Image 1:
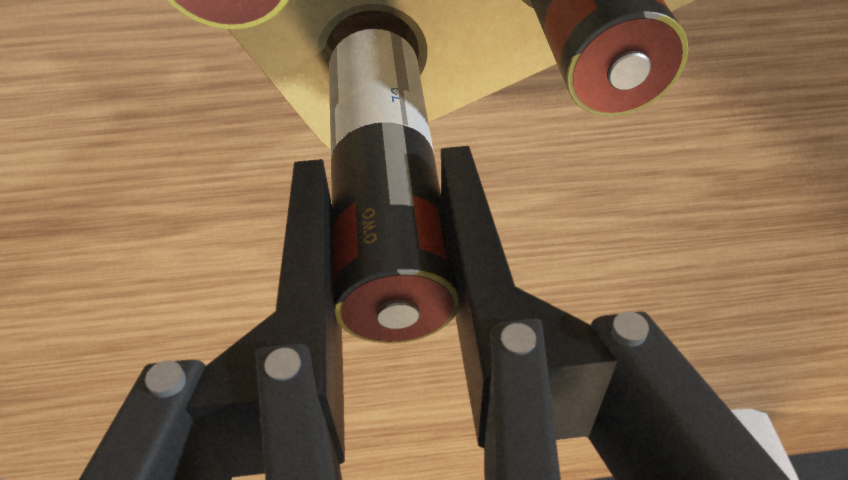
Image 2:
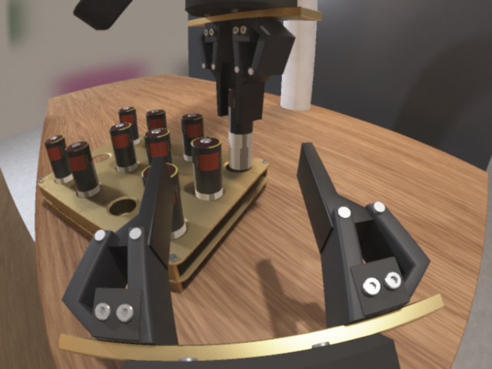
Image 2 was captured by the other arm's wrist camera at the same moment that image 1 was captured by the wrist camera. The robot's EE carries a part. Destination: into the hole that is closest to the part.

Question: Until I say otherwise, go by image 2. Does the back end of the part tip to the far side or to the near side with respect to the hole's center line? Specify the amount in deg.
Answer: 0.0 degrees
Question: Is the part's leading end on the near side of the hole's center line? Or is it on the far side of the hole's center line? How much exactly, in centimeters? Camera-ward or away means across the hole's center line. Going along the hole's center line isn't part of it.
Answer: 0.2 cm to the far side
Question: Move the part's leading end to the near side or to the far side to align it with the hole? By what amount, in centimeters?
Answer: 0.2 cm to the near side
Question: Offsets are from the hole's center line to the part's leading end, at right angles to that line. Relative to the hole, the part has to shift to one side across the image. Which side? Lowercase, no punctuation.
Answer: left
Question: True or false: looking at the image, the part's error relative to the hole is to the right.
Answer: True
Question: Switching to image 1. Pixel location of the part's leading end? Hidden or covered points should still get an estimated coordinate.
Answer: (373, 68)
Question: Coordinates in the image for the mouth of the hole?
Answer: (372, 55)
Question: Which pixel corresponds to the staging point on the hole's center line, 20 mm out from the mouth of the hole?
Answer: (377, 108)
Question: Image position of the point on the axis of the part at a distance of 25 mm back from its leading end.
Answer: (380, 136)
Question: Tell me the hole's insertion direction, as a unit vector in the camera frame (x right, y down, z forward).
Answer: [-0.11, -0.75, 0.65]
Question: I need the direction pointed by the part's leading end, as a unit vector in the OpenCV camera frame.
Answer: [-0.11, -0.75, 0.65]
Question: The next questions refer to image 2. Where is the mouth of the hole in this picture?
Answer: (237, 166)
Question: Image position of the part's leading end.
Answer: (240, 164)
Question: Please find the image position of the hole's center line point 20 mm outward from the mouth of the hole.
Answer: (237, 145)
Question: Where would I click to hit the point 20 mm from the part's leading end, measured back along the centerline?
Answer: (240, 144)
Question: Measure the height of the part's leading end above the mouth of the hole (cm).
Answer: 0.0
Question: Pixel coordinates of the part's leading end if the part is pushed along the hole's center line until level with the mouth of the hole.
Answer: (240, 165)
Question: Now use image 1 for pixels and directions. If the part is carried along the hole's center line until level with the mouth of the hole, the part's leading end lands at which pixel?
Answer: (373, 67)
